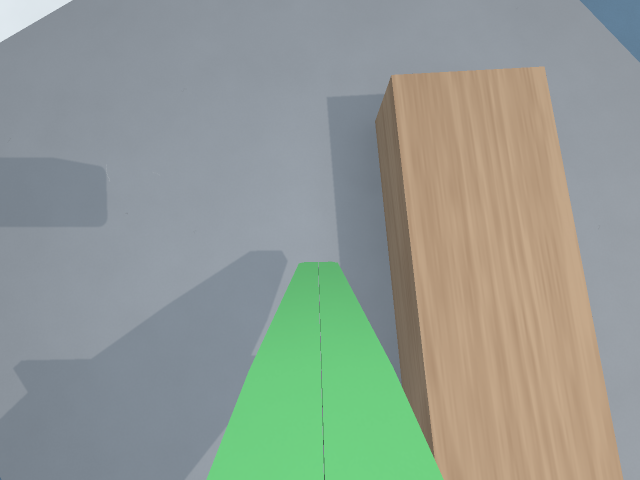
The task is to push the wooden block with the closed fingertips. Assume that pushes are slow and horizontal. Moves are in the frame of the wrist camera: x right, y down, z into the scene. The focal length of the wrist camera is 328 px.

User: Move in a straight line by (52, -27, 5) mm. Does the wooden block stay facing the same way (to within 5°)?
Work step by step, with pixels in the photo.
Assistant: The push goes from (318, 266) to (447, 198).
In the photo, it goes mostly right.
The center of mass is at (473, 265). Projected to the push's height, it's at (490, 263).
The push's line passes above the center of mass.
Pushing right, above the center of mass, turns it clockwise.
Answer: No.

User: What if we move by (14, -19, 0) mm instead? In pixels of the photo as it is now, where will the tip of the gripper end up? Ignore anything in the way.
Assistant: (353, 217)

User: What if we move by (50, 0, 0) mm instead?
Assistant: (446, 266)
